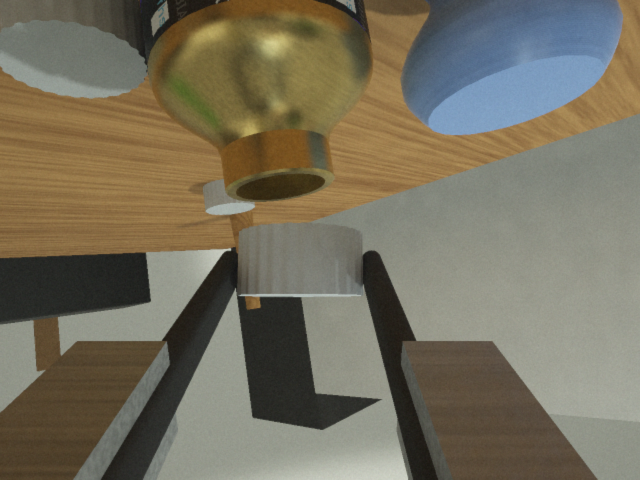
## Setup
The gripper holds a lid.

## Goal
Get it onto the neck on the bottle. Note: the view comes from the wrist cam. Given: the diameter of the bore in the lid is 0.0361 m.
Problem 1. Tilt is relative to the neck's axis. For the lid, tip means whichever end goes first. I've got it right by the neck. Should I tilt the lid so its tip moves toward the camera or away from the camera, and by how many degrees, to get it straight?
Tip toward the camera, 2°
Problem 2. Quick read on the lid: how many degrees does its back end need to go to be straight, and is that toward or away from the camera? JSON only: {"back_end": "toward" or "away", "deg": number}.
{"back_end": "away", "deg": 2}
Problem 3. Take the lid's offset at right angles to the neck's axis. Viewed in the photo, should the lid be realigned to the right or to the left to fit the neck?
Left
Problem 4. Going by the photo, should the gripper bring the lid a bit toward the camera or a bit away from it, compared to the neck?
A bit toward the camera, 13.2 mm.
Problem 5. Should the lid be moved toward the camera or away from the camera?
toward the camera
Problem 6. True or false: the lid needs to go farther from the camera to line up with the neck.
False
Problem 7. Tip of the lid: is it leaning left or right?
Right.
